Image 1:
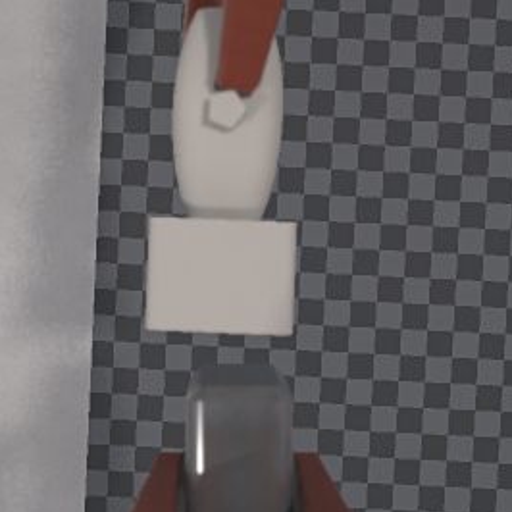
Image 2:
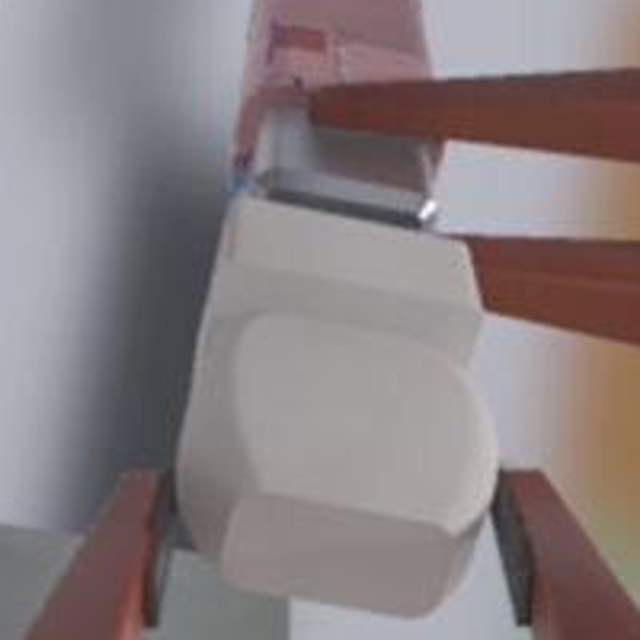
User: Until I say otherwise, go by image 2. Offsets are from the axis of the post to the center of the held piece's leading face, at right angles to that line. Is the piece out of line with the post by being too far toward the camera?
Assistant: No
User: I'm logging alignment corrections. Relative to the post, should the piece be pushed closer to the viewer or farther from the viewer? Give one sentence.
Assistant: It should be pushed closer to the viewer.
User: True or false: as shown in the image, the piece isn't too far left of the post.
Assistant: False
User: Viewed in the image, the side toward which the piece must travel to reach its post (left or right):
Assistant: Right
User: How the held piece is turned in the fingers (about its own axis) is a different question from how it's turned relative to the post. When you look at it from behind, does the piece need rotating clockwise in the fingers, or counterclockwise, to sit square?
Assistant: counterclockwise
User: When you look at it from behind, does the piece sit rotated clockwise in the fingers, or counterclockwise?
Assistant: clockwise
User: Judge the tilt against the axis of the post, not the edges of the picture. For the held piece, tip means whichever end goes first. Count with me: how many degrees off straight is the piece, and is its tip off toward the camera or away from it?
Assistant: 2 degrees, away from the camera.
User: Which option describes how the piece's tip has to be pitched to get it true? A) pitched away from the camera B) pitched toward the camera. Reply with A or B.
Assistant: B
